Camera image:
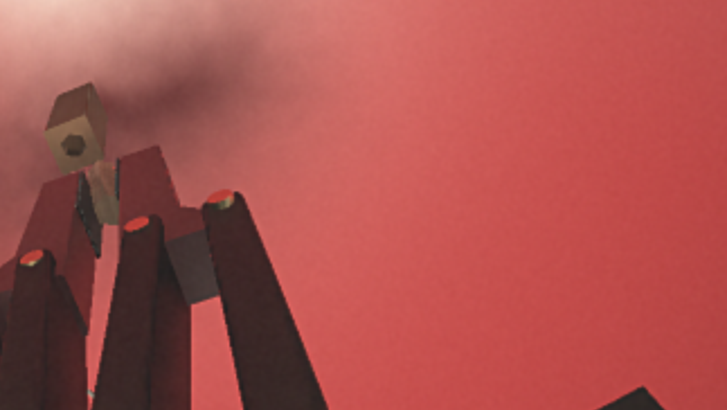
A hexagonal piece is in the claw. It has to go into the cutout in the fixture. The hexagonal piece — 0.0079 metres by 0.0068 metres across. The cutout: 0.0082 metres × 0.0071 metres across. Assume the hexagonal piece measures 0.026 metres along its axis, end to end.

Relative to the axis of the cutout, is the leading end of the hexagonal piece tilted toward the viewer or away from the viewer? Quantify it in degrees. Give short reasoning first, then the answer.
If it were straight, the hexagonal piece would be seen about 21° from end-on
It's seen about 18° from end-on
Its tail end leans 21 - 18 = 3° toward the viewer, so its leading end points away from the viewer
Answer: Away, 3°
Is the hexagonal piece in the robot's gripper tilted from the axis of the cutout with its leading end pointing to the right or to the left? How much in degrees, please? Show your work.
Leading end at (102, 174)
20 mm back along its center line: (109, 201)
If it were straight, that would be at (99, 205)
The difference has a component of 8.4 px to the right
At about 4.38 px/mm, that's 8.4 / 4.38 = 1.9 mm
Its tail end leans asin(1.9 / 20) = 5° that way, so its leading end points to the left
Answer: Left, 5°
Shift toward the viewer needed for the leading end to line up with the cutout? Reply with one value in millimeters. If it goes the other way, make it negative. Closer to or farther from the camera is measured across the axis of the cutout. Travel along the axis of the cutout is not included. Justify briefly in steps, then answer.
Leading end at (102, 174), cutout at (73, 145)
Gap along the axis ≈ 43.2 mm
Pushed straight in, it lands at (107, 125)
Its miss has a component of 25.3 px toward the viewer
Scale that way ≈ 3.09 px/mm
Offset = 25.3 / 3.09 = 8.2 mm
Answer: -8.2
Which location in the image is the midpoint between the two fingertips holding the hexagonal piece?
(109, 189)
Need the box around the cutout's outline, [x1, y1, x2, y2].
[61, 134, 86, 157]
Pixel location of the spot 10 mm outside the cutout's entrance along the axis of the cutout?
(71, 156)
